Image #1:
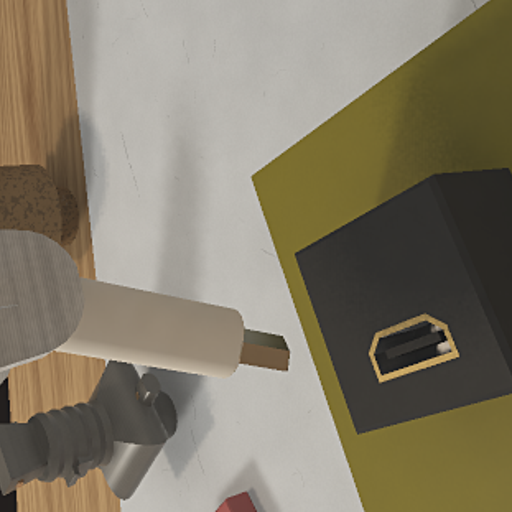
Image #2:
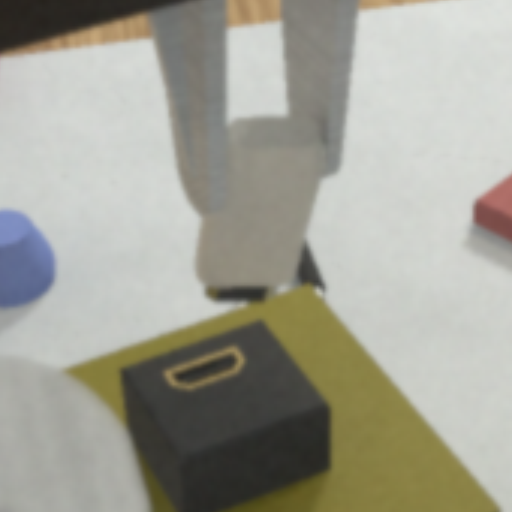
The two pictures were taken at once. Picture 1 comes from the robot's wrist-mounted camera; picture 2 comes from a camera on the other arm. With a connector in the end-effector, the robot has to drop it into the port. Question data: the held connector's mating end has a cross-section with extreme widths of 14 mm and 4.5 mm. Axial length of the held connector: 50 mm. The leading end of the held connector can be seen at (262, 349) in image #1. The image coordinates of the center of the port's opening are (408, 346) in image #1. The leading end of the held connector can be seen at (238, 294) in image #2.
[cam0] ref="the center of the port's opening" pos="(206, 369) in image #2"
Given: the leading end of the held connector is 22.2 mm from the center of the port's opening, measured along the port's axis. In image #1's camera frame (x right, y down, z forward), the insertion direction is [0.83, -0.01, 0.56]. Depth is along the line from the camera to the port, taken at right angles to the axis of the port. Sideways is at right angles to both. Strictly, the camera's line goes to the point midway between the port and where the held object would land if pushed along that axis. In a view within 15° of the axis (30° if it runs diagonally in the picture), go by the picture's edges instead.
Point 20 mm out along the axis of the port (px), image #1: (311, 372)
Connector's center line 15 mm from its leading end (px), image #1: (169, 332)
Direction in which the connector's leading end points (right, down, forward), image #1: [0.87, 0.27, 0.40]
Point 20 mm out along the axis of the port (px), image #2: (201, 297)
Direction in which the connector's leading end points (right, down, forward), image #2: [-0.07, 0.54, 0.84]
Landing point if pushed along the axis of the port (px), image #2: (242, 375)
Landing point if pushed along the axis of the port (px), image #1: (369, 324)
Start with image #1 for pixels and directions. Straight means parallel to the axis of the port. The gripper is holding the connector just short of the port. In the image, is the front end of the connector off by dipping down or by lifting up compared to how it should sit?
down
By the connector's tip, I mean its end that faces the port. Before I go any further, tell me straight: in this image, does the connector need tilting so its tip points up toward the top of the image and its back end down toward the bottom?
Yes
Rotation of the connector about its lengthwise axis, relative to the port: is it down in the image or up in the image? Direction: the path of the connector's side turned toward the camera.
Down
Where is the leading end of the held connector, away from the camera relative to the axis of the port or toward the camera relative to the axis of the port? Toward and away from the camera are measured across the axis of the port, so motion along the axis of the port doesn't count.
Away
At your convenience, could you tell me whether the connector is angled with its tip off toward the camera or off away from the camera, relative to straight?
Toward
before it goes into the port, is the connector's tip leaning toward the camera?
yes
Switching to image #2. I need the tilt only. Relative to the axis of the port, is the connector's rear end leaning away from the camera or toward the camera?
Toward
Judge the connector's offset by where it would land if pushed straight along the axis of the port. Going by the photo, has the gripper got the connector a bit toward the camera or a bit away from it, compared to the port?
A bit toward the camera, 2.3 mm.
